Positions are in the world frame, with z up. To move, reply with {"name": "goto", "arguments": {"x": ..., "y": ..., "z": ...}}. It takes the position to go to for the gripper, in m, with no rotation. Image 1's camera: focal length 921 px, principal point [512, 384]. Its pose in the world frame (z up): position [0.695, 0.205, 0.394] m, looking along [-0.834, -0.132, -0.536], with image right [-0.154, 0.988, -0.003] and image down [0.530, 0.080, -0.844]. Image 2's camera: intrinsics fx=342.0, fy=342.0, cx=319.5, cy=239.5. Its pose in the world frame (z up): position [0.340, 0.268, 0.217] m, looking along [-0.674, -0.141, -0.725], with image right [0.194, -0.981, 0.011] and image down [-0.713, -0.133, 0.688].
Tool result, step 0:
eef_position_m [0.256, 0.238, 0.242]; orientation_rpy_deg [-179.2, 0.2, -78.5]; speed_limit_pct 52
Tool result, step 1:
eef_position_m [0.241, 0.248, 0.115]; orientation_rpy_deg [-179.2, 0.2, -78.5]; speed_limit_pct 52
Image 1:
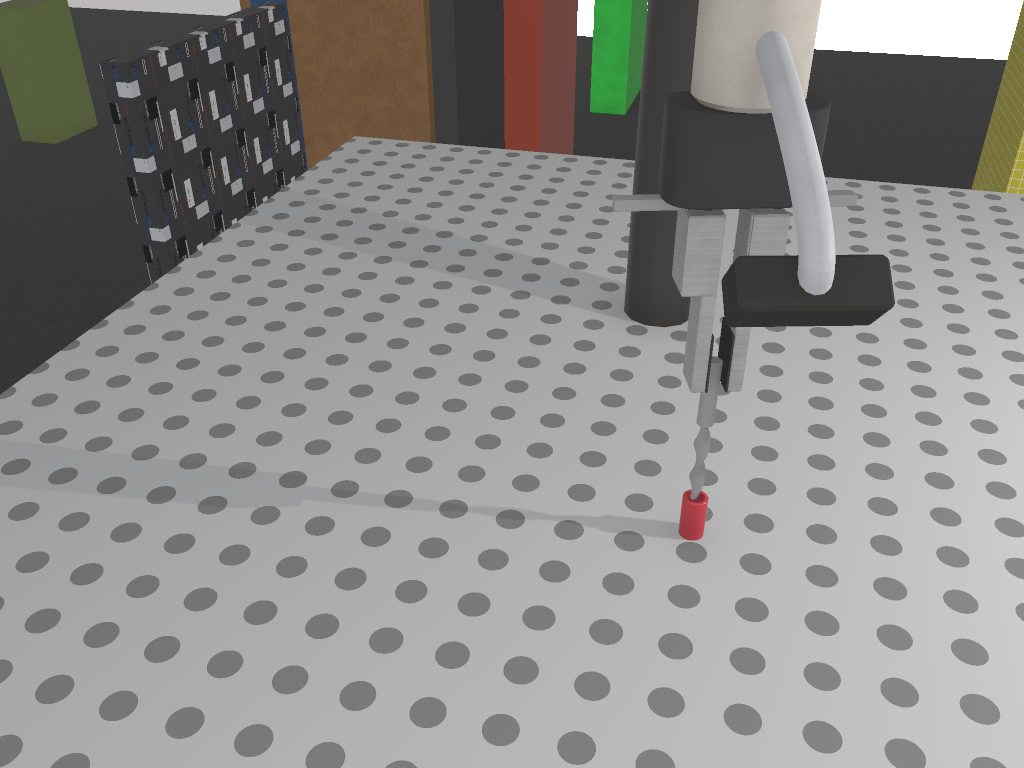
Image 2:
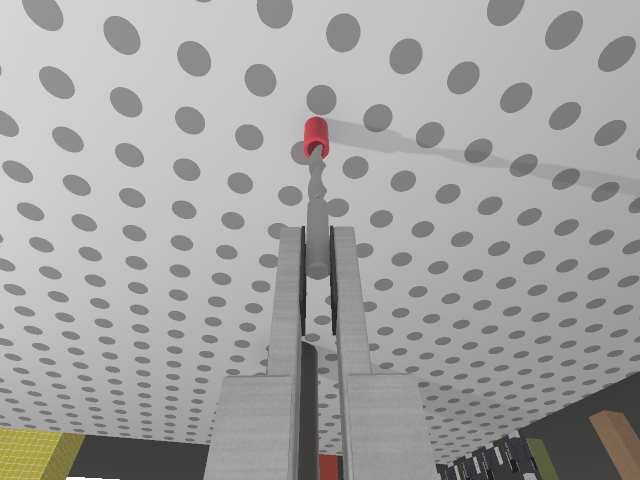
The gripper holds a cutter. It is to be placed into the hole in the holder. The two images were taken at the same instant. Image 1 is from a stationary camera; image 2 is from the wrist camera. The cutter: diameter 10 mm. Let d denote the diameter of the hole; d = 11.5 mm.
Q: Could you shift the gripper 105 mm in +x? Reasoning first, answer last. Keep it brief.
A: Now at [0.241, 0.248, 0.115]
Move by [0.105, 0.000, 0.000]
x: 0.241 + 0.105 = 0.346
y: 0.248 + 0.000 = 0.248
z: 0.115 + 0.000 = 0.115
So: {"name": "goto", "arguments": {"x": 0.346, "y": 0.248, "z": 0.115}}

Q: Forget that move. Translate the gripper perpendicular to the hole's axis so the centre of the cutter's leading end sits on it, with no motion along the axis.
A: {"name": "goto", "arguments": {"x": 0.241, "y": 0.249, "z": 0.115}}
